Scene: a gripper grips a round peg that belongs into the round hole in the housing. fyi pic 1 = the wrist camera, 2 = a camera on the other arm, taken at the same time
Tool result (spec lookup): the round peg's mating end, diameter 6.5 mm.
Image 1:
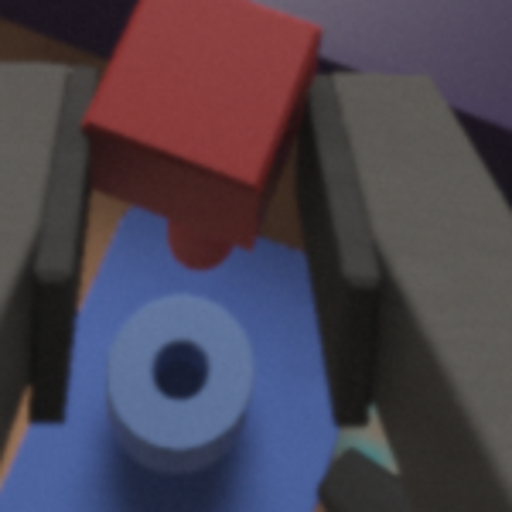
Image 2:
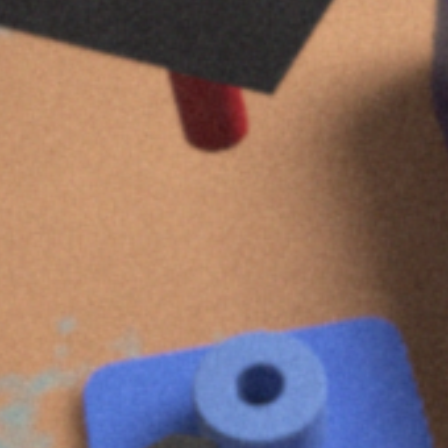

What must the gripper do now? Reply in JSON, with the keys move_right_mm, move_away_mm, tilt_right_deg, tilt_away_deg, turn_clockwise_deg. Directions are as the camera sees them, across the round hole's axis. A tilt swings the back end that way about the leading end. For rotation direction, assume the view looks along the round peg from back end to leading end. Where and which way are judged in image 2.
{"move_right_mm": 0.1, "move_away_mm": 1.1, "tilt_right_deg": 3, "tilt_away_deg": 0, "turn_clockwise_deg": 0}
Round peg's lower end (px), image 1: (201, 236)
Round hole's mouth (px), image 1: (180, 370)
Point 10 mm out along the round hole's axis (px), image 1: (182, 346)
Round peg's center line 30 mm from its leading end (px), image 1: (204, 119)
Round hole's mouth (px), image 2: (258, 384)
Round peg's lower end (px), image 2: (215, 128)
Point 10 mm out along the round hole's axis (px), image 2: (251, 341)
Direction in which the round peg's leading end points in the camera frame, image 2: [0.03, 0.49, 0.87]
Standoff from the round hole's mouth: 48.0 mm
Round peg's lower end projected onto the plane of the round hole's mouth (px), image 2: (258, 391)
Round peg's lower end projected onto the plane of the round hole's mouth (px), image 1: (188, 375)
